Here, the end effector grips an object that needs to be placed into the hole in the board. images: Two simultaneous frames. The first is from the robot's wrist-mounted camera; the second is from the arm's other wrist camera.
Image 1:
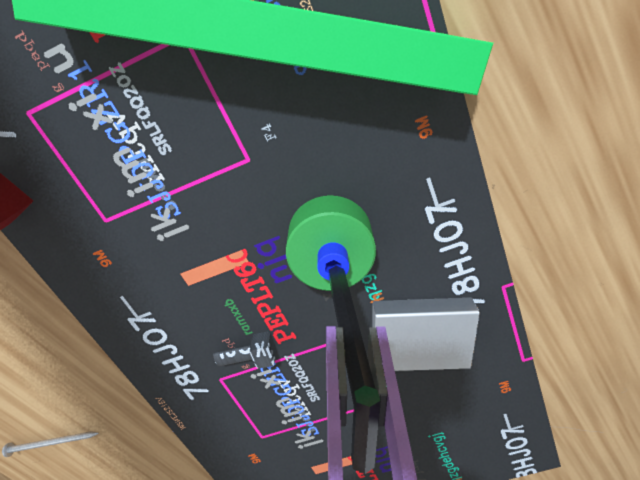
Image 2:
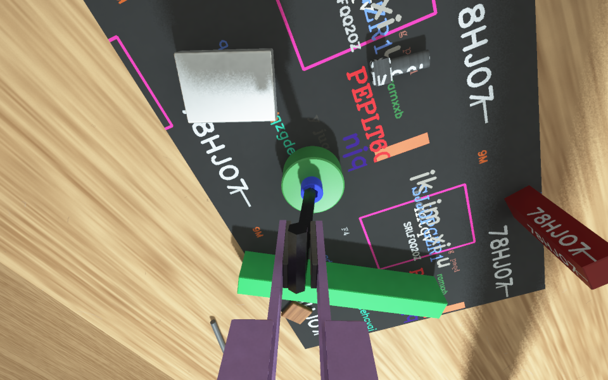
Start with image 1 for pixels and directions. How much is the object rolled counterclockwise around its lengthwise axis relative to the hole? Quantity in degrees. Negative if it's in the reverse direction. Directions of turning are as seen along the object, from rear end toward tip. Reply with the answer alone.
2.2

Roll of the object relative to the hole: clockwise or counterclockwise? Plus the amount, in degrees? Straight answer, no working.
2.2° counterclockwise

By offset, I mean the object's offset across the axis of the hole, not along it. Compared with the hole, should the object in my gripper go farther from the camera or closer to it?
It should go closer to the camera.

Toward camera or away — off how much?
1.7 mm away from the camera.

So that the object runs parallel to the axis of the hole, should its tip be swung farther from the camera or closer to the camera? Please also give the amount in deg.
0.3° farther

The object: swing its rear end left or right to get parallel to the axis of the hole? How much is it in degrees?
5.0° left

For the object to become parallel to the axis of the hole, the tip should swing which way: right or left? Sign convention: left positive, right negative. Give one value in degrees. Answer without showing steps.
-5.0

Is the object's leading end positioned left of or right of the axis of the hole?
Right

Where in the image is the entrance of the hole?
(333, 267)

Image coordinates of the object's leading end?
(336, 272)

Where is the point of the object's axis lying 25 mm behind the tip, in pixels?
(343, 306)

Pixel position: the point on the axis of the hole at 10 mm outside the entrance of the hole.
(334, 280)

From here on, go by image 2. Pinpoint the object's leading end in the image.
(310, 192)

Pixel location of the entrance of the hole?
(311, 193)

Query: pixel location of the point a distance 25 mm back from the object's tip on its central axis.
(306, 214)

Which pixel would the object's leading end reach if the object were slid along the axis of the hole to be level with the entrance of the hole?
(310, 191)

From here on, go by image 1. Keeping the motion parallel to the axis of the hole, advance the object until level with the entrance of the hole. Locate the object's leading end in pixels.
(336, 270)

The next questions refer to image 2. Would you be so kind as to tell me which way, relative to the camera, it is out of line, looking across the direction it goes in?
Toward the camera

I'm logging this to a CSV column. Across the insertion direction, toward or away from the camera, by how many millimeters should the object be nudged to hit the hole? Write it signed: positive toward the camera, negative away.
-1.7
